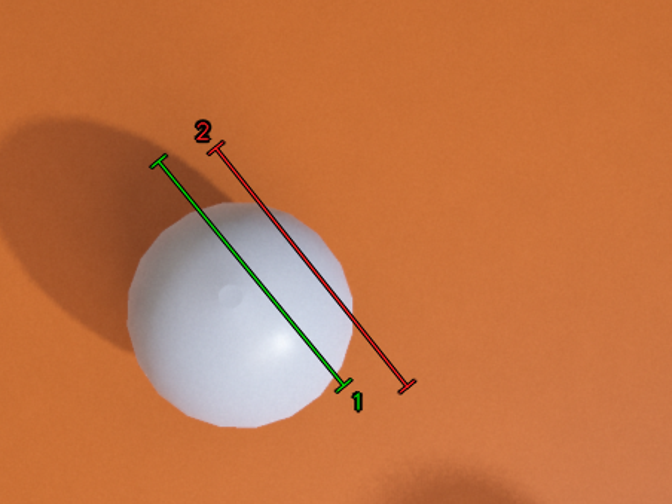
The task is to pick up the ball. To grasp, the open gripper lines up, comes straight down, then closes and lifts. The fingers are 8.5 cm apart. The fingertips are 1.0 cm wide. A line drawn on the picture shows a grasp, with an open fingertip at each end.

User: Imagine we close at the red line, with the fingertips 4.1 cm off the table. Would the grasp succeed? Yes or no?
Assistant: No
